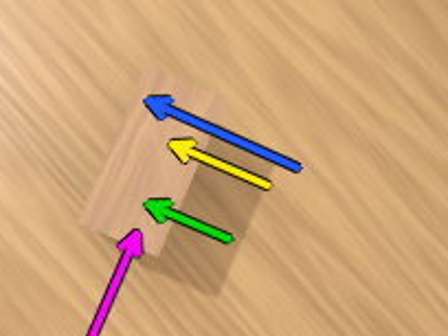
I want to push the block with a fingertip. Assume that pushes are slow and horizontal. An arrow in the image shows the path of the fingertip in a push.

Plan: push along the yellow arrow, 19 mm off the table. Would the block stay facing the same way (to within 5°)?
No.
